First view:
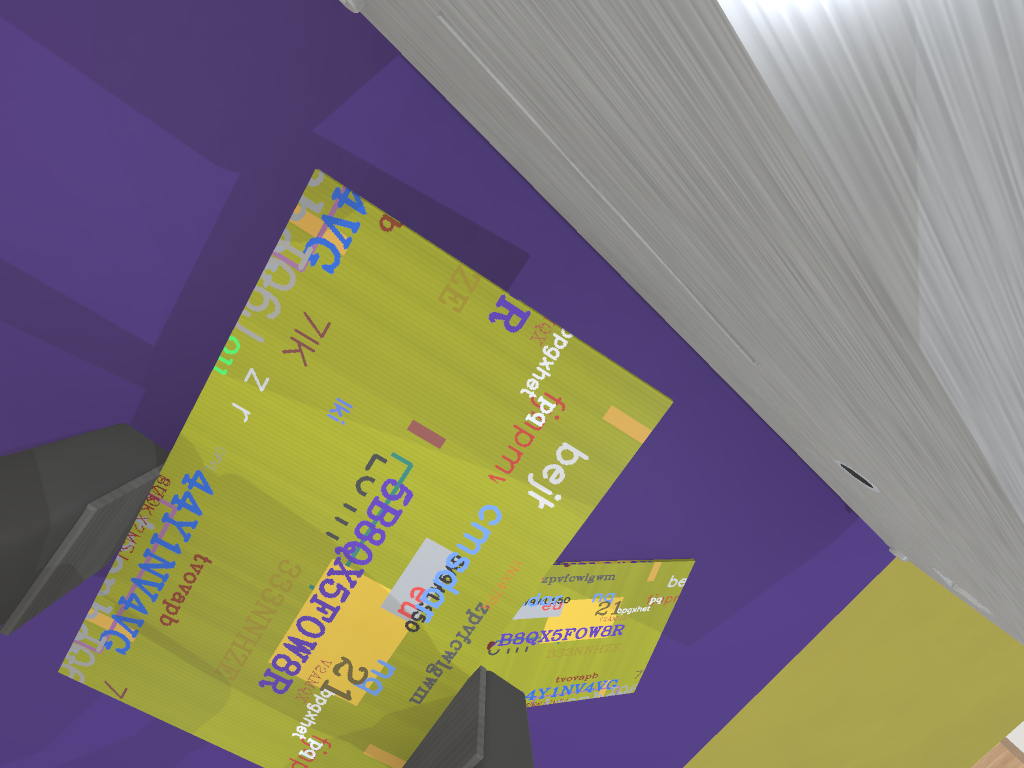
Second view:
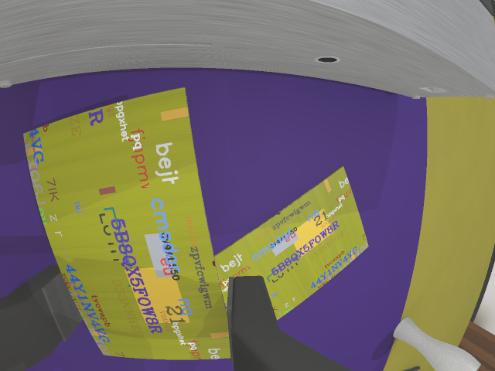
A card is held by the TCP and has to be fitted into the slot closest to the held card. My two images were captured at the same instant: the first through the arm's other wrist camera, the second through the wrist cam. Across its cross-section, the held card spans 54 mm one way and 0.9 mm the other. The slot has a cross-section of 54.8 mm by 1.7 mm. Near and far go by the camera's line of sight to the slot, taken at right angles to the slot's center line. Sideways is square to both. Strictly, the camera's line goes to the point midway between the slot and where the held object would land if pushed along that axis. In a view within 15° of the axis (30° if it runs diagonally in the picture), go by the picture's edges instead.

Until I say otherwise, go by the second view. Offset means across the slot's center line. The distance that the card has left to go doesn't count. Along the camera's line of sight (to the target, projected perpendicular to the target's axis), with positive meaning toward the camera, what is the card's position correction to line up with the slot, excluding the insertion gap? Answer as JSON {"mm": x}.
{"mm": 10.5}
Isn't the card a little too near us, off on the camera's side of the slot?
No
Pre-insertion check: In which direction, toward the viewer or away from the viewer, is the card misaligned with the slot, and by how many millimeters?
Away from the viewer, 10.5 mm
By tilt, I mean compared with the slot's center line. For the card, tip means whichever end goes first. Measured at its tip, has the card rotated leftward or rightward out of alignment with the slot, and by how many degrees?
Leftward, 6.5°
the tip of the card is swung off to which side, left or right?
left
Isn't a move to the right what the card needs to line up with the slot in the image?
Yes
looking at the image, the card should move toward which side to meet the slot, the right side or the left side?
the right side
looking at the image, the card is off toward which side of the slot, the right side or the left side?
the left side
